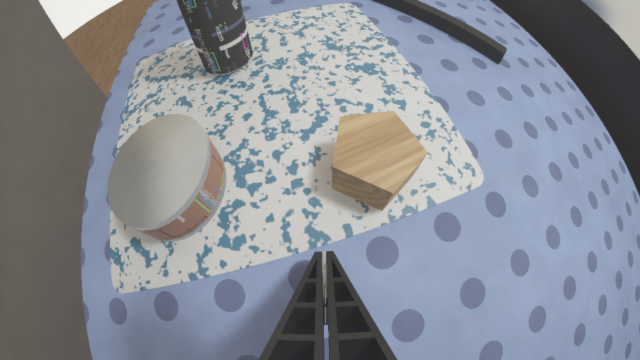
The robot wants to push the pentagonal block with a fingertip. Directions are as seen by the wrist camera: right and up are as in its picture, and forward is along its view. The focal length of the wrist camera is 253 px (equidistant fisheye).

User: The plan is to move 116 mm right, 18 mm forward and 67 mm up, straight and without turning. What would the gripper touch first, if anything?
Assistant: Nothing

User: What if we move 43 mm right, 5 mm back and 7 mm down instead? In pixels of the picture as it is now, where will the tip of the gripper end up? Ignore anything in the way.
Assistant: (402, 276)

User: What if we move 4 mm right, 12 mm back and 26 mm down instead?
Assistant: (332, 315)

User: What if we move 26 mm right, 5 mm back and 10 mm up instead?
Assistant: (373, 247)

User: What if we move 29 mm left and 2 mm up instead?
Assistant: (271, 259)

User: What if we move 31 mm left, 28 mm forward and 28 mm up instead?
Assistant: (276, 208)
